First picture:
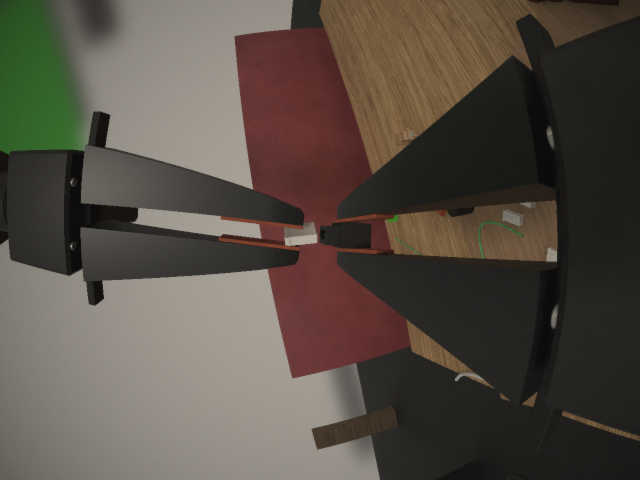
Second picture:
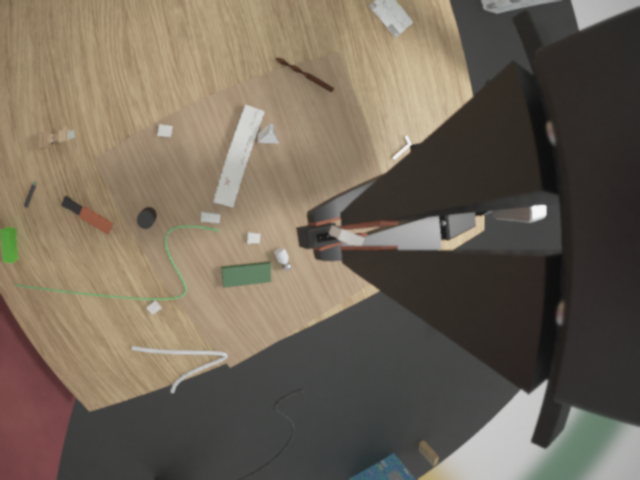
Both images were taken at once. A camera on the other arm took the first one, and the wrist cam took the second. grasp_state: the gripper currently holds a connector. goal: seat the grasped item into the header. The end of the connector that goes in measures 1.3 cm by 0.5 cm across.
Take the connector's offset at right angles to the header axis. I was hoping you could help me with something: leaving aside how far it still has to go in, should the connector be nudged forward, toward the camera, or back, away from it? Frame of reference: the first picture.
back

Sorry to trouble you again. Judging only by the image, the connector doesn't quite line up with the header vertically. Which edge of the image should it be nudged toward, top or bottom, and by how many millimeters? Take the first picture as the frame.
Bottom, 1.4 mm

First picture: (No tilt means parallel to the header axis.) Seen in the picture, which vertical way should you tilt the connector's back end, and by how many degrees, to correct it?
Up, 7°

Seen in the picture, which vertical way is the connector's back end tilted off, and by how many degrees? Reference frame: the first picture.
Down, 7°

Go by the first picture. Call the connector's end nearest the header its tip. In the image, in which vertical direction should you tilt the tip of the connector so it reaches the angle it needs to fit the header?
Down

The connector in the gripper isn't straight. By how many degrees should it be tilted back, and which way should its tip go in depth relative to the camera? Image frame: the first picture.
5°, tip away from the camera
